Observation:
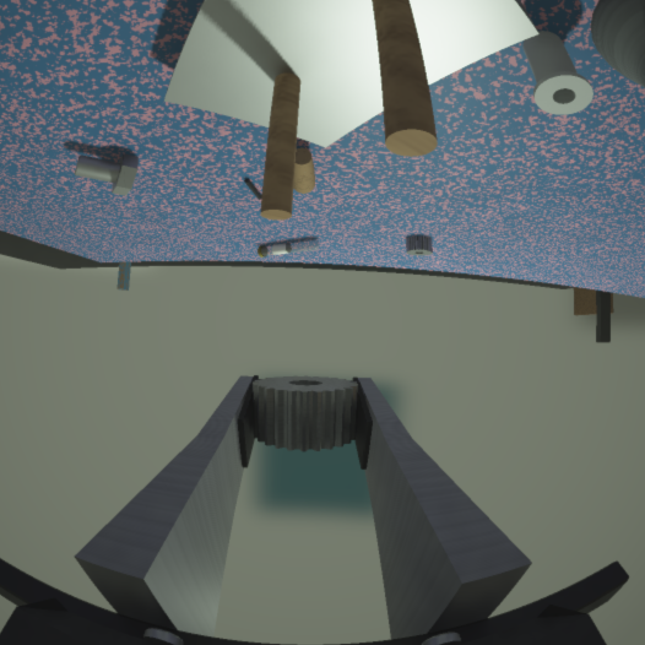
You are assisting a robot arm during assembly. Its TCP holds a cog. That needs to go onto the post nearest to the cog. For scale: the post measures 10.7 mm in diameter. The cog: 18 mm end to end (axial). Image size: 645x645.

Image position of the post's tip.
(276, 215)
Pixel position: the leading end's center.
(305, 382)
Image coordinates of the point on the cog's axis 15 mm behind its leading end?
(304, 426)
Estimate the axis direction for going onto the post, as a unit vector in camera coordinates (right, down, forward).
[0.04, -1.00, 0.02]
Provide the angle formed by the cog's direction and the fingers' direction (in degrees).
73°
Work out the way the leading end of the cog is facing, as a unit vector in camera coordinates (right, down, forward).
[0.02, -1.00, 0.04]
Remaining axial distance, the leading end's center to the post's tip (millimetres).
56 mm
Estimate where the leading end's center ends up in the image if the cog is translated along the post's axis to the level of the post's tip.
(312, 217)
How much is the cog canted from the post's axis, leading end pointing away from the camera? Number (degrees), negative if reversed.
1
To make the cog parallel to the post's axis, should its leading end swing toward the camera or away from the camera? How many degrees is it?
Toward, 1°
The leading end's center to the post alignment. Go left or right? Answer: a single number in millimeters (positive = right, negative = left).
-12
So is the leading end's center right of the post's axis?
Yes
